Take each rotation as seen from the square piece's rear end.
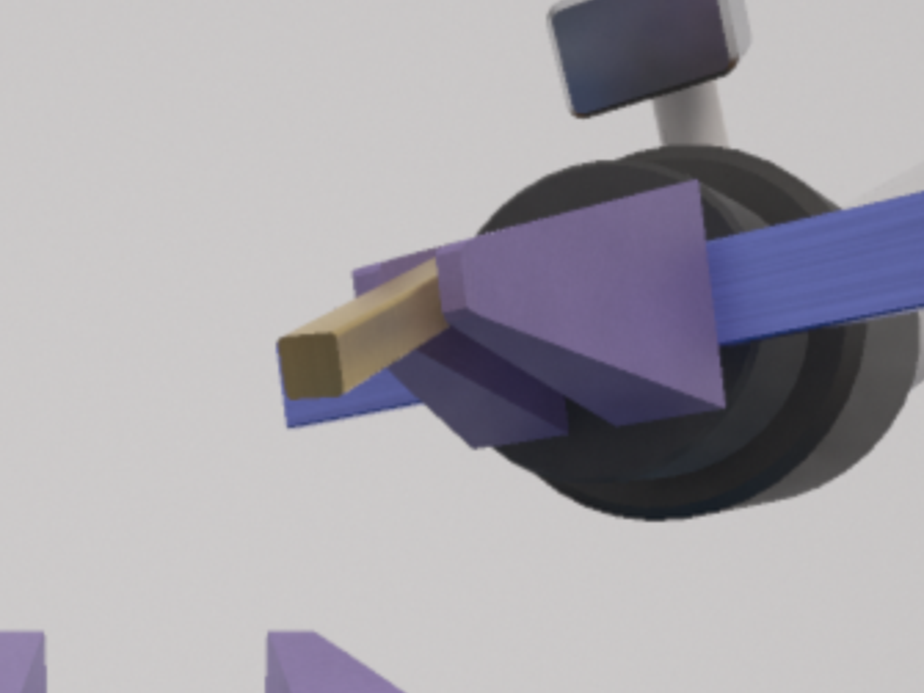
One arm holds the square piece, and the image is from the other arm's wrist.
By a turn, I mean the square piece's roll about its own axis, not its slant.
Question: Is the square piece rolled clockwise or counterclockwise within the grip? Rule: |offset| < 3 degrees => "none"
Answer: counterclockwise
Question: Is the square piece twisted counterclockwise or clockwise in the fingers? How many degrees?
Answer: 6.9 degrees counterclockwise
